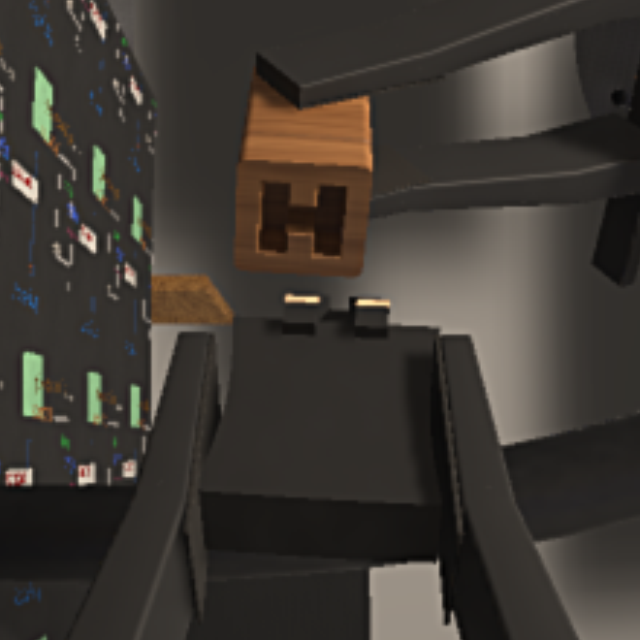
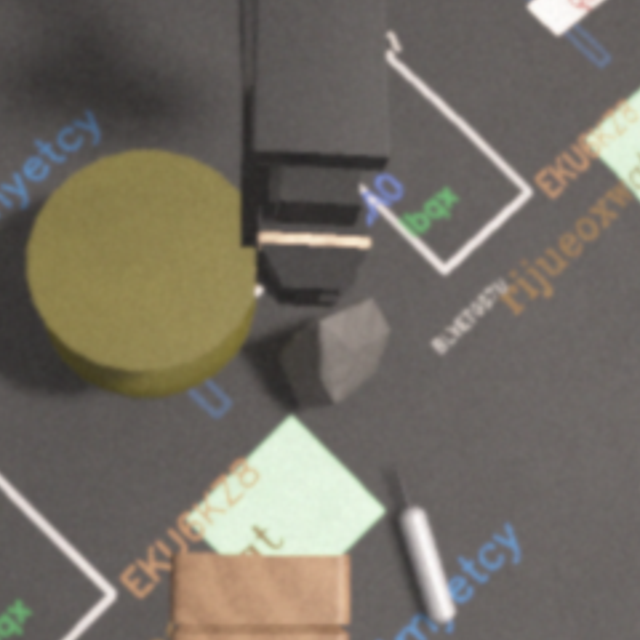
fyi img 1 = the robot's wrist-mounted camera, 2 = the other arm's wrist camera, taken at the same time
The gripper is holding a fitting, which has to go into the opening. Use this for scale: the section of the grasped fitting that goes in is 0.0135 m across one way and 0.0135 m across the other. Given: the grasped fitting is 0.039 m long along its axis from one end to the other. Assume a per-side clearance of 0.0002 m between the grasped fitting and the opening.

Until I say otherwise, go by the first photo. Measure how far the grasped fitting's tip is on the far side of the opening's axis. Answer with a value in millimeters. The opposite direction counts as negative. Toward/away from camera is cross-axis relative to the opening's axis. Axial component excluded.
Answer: -5.9
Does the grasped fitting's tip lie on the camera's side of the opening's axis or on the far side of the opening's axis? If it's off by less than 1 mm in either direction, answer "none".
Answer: camera's side
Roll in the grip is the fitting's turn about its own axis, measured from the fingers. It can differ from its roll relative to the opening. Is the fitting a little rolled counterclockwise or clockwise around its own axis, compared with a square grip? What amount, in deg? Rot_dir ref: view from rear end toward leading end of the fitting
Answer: 0°
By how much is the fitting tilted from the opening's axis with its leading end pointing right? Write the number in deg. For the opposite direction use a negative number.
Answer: 4
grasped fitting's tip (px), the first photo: (339, 317)
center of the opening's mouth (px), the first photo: (301, 220)
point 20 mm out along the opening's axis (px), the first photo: (298, 291)
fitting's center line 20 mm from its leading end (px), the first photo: (329, 414)
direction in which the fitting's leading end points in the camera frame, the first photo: [0.04, -0.57, 0.82]
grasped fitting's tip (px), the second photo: (309, 297)
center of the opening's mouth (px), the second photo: (259, 555)
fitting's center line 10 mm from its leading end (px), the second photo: (309, 228)
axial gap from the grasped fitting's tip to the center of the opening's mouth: 33.6 mm
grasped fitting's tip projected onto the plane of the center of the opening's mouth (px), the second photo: (308, 555)
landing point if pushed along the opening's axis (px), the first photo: (338, 191)
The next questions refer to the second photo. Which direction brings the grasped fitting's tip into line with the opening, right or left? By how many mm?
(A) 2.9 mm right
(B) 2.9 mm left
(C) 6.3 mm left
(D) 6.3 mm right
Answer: C
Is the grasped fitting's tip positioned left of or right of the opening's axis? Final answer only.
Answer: right
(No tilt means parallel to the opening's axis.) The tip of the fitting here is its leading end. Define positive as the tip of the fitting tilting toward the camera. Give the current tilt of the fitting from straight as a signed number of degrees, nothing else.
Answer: 4
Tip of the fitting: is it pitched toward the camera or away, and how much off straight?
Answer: Toward, 4°
